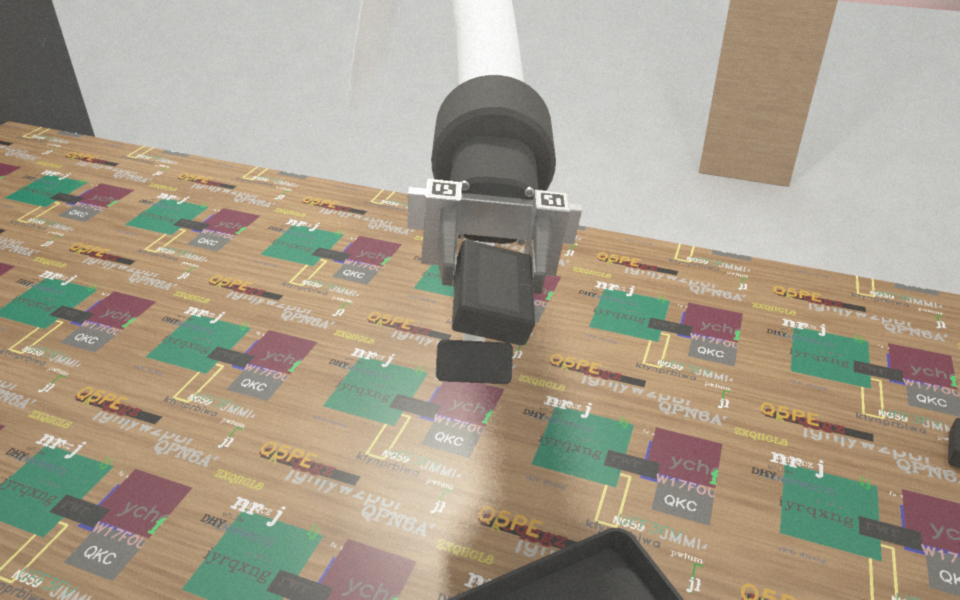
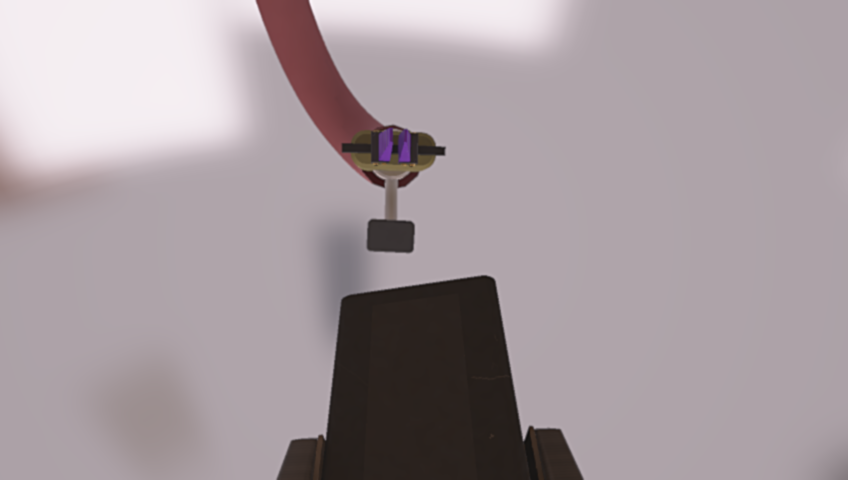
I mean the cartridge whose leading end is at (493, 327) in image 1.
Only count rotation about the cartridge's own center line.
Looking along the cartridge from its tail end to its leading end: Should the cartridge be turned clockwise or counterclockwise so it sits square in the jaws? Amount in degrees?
clockwise, 10.0°

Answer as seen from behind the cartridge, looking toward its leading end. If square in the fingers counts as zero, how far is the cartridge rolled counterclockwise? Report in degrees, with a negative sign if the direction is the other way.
+10.0

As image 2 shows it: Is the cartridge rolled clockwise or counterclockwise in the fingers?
counterclockwise

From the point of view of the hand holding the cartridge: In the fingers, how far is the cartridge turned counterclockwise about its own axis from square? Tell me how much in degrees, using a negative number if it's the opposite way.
+10.0
